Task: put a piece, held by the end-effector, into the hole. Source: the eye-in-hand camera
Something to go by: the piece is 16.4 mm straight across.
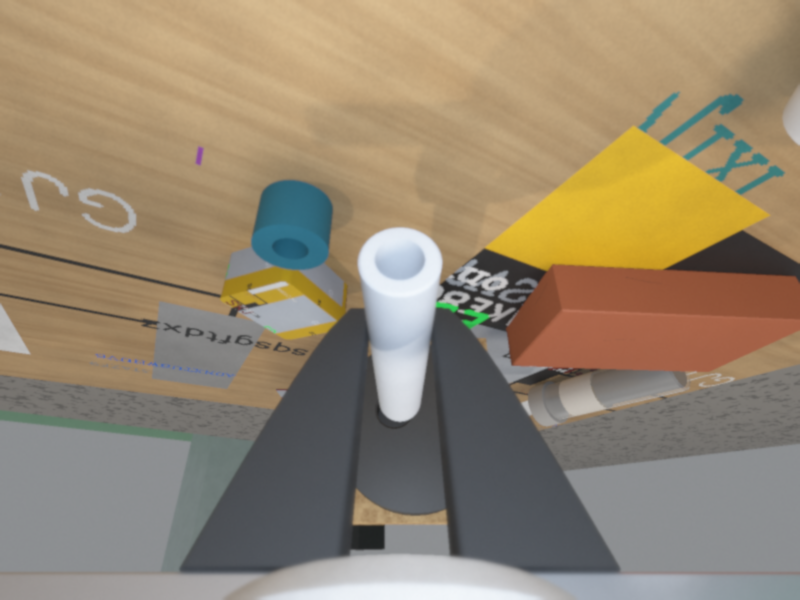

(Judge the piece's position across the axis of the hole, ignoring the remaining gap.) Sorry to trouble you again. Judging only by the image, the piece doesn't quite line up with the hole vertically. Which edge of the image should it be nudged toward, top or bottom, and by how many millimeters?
Top, 5.6 mm
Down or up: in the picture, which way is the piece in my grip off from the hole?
down
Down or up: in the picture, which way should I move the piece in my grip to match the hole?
up
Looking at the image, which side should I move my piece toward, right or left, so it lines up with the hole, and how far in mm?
Left, 2.7 mm
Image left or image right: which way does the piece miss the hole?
Image right
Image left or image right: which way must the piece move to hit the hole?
Image left
